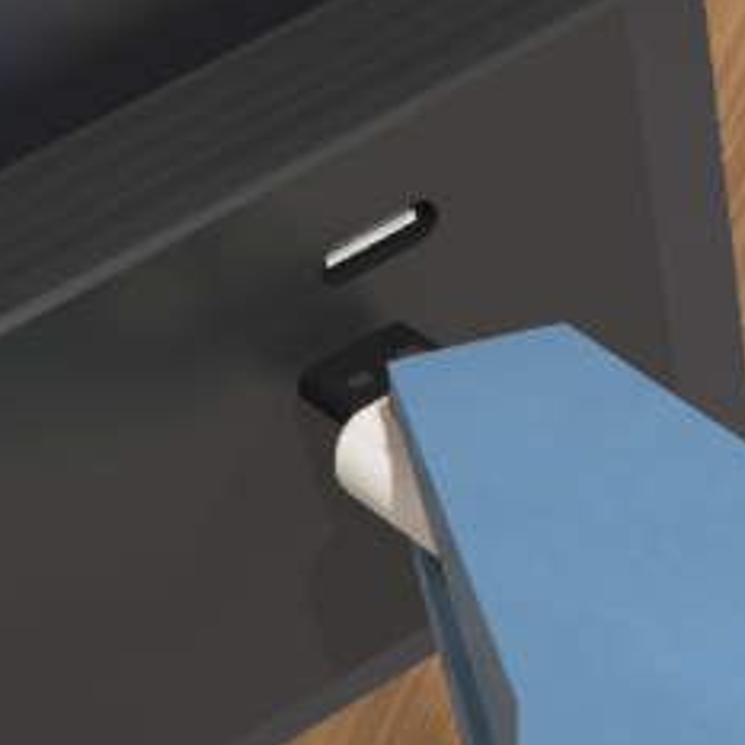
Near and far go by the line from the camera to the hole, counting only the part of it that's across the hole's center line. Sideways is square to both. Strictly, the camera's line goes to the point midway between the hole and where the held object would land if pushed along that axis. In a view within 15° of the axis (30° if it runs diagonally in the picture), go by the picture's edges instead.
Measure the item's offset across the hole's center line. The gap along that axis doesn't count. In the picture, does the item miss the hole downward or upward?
It misses downward in the picture.
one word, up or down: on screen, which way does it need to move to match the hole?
up
